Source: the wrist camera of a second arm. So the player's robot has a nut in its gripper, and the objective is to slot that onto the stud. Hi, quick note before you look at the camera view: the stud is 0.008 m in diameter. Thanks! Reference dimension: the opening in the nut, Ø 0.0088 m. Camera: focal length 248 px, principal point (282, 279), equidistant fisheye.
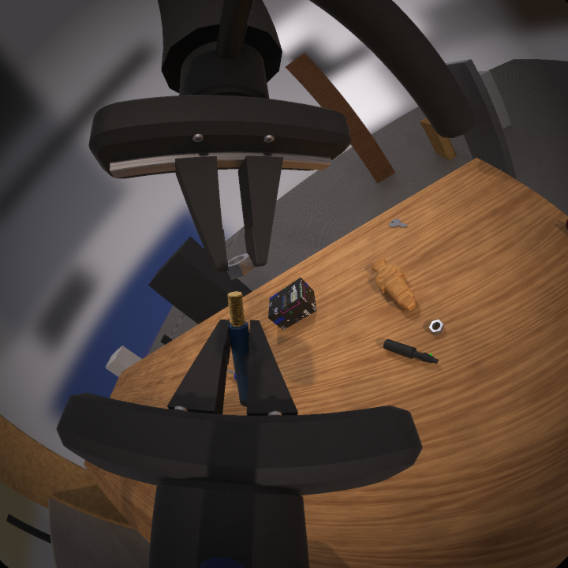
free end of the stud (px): (234, 293)
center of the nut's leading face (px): (242, 272)
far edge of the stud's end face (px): (234, 291)
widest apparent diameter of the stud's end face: 15 px
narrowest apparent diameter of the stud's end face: 5 px
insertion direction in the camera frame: [0.04, 0.96, 0.27]
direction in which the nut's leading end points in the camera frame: [0.36, 0.84, 0.40]
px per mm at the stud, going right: 1.9
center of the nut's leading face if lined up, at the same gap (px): (232, 272)
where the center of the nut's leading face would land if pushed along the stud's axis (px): (243, 293)

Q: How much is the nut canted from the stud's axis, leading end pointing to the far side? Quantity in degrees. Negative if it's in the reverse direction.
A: +5.3

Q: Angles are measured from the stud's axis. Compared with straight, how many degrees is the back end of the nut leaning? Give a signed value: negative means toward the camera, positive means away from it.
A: -5.3°

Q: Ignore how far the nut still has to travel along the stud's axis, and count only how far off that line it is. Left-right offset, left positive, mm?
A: -5 mm

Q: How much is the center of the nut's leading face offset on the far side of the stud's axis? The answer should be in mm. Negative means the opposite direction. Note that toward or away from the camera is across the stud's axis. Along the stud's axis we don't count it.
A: -1
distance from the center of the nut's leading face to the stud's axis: 5 mm
